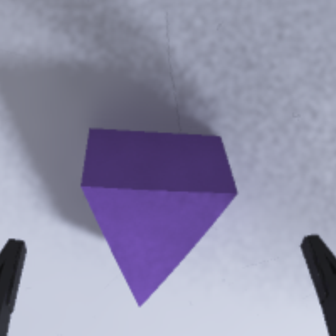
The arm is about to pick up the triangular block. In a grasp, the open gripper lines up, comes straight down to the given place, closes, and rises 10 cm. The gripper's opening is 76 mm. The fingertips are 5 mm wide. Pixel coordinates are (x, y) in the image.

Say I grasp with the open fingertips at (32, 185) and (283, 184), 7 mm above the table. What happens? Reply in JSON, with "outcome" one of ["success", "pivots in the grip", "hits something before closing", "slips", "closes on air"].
{"outcome": "success"}
